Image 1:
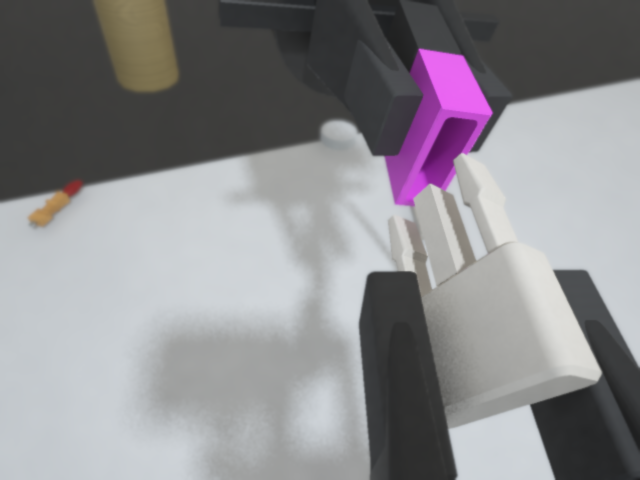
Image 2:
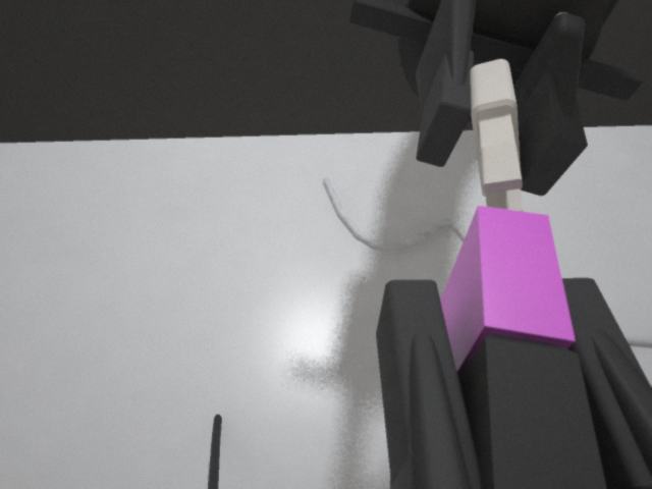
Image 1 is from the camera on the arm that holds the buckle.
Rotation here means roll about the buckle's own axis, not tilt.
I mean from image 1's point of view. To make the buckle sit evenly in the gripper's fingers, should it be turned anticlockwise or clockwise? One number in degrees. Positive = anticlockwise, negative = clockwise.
31.0
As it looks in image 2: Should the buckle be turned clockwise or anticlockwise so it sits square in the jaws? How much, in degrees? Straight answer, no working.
clockwise, 31.0 degrees
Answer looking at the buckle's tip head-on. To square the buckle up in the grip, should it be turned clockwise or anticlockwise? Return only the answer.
clockwise
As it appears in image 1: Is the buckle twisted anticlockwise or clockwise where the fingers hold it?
clockwise
